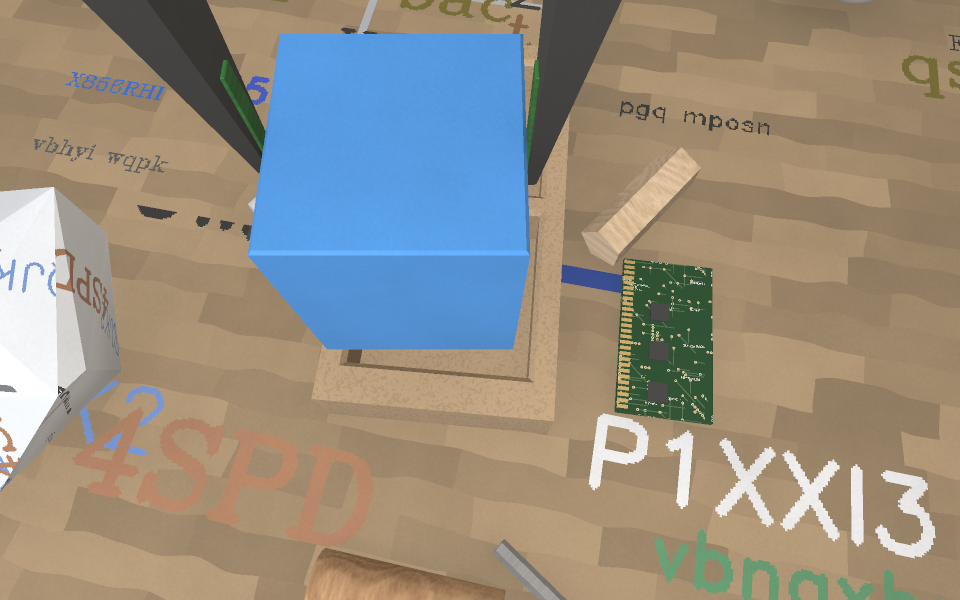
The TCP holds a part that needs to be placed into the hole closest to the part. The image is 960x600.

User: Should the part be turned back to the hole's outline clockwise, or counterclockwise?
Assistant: clockwise
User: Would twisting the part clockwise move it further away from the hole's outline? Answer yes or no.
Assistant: No
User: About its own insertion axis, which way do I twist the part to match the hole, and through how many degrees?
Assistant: Clockwise, through 5 degrees.
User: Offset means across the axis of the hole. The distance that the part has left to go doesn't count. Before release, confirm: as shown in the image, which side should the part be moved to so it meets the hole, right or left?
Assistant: Right
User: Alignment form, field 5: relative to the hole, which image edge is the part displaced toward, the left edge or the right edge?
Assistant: Left edge
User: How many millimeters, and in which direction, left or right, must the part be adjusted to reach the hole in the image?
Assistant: 6.0 mm, right
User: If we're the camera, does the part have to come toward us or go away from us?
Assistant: toward us
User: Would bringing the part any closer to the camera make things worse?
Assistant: No
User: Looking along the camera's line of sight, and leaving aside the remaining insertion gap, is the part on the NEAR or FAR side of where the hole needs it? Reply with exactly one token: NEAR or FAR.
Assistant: FAR
